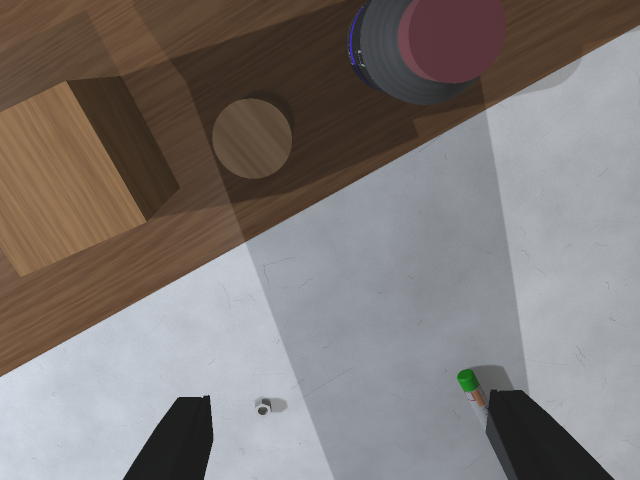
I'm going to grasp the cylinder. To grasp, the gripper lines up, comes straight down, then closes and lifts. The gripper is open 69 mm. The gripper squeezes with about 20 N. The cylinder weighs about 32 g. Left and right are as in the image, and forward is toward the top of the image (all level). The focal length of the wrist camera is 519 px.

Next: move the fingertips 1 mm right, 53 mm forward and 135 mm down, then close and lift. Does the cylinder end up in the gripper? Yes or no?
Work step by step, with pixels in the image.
Open fingertips: (257, 131) and (406, 129)
Their height above the table: 35 mm
Way in: a finger hits the cylinder at (250, 156).
Answer: No

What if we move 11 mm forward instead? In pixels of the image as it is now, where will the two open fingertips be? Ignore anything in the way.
(208, 378) and (492, 373)

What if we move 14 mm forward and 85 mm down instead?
(246, 246) and (420, 244)

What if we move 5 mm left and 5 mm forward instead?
(190, 401) and (469, 395)

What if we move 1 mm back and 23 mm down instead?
(225, 367) and (460, 362)

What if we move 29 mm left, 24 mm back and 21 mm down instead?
(133, 439) and (362, 434)

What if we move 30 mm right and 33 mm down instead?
(328, 346) and (548, 342)
